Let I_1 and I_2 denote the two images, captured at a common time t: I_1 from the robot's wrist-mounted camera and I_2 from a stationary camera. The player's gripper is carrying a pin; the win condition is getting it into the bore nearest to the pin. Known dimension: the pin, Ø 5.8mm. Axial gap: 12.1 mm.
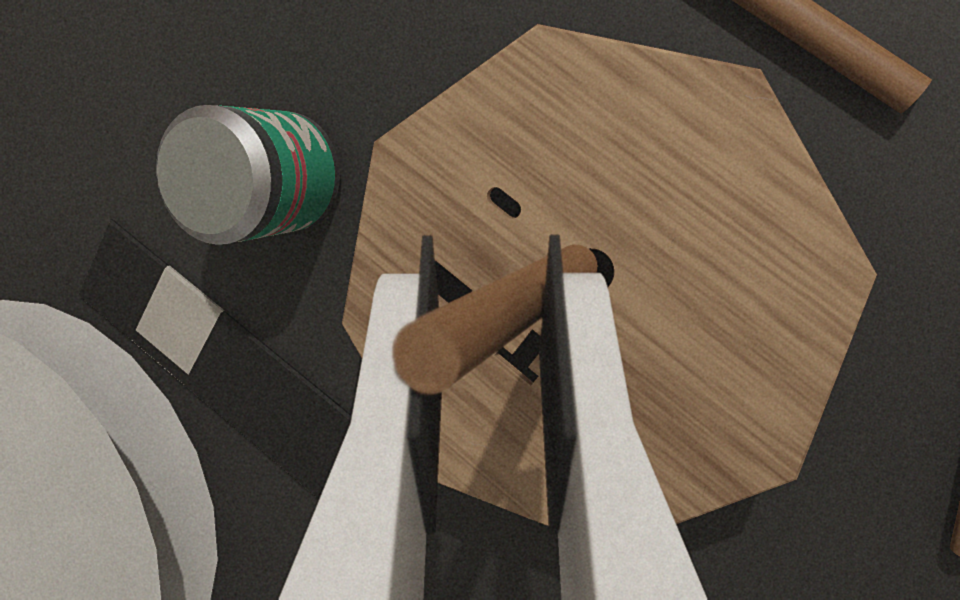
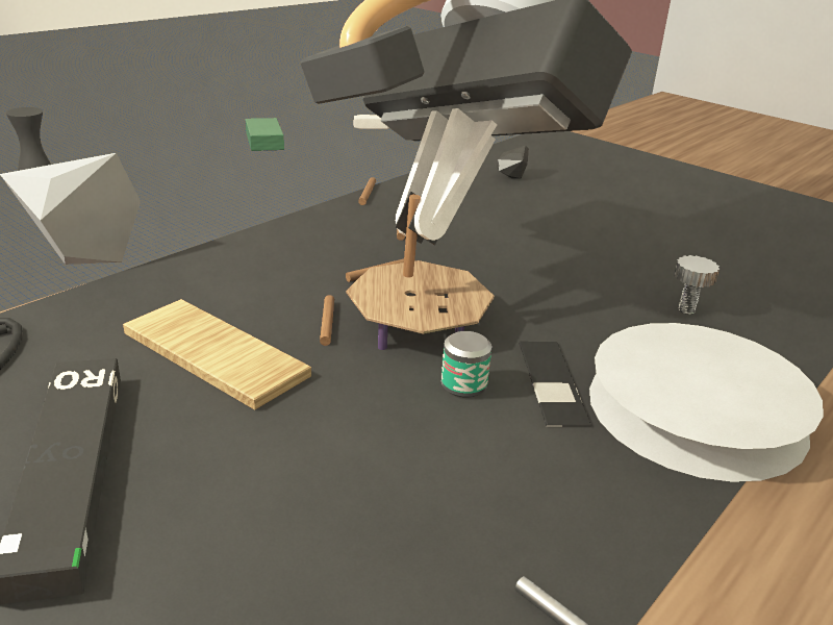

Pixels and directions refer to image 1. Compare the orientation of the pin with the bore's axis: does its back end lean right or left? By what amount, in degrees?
left, 3°

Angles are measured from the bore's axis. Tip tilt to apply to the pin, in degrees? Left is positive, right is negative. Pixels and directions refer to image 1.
+3°

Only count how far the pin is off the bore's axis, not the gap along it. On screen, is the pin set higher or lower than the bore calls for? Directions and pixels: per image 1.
higher

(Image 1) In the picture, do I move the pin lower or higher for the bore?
Move it lower in the picture.

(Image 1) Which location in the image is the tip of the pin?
(575, 265)

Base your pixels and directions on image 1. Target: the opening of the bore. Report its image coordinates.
(590, 271)

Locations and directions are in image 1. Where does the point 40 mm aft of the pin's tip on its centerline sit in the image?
(456, 338)

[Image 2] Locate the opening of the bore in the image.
(410, 293)

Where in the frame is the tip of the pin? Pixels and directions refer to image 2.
(408, 274)

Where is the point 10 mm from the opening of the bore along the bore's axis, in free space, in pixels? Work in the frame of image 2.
(411, 277)

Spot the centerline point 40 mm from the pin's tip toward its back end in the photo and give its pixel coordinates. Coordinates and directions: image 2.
(414, 207)

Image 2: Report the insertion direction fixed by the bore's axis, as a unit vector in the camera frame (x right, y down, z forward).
[-0.05, 0.87, 0.49]

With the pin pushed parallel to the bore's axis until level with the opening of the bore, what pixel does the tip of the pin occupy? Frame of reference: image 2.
(406, 294)

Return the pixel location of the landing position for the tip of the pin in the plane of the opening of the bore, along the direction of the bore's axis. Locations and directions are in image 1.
(591, 253)

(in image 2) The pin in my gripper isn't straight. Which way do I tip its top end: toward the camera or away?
Away from the camera.

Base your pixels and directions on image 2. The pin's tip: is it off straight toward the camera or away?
Away, by 2°.
